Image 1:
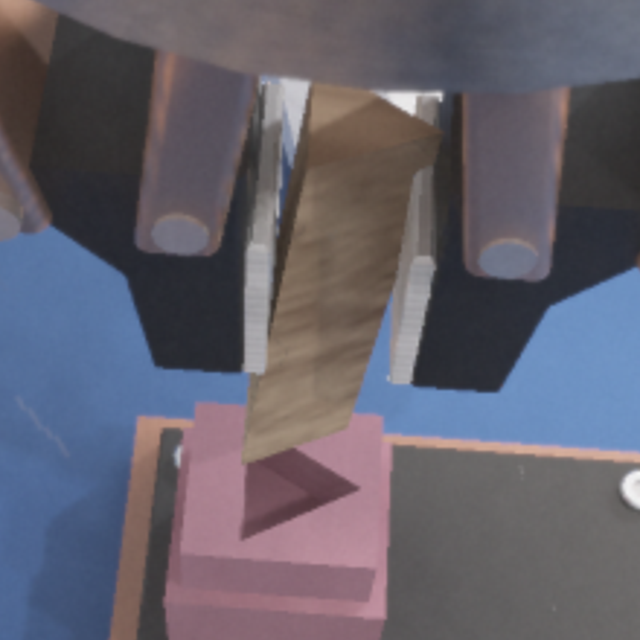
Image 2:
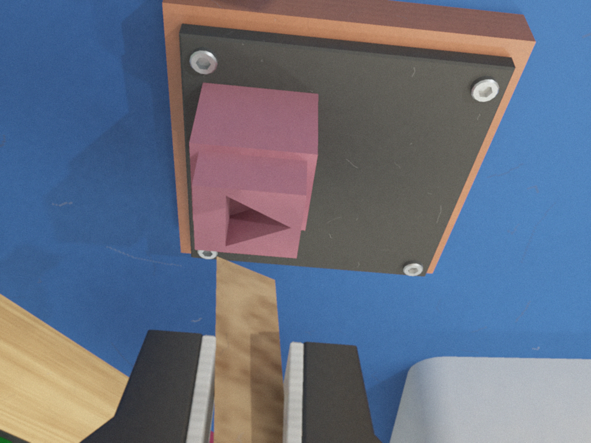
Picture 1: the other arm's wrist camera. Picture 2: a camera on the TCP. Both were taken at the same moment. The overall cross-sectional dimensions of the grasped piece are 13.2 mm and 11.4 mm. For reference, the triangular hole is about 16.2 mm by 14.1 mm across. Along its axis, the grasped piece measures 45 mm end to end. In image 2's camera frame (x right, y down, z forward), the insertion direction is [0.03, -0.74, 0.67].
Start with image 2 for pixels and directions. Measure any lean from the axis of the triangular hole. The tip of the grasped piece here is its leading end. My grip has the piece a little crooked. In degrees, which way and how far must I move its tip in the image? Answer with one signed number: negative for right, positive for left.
-5.8°

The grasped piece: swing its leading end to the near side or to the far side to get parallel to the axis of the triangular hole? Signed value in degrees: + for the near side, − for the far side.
+6.0

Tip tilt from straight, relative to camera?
6.0° away from the camera.

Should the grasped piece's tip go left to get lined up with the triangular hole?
No

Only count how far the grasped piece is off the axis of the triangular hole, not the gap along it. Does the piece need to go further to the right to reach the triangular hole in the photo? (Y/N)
Y
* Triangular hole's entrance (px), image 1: (283,483)
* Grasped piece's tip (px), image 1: (279,420)
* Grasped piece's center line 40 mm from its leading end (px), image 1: (345,160)
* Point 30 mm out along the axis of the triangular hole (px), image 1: (293,348)
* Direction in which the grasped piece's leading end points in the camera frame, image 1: [-0.13, 0.52, 0.84]
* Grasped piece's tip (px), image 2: (236,279)
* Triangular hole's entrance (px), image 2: (247,224)
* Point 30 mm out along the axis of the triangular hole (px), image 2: (233,349)
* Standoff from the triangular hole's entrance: 15 mm
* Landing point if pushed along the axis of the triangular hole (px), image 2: (242,223)
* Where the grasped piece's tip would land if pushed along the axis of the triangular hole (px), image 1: (275,481)
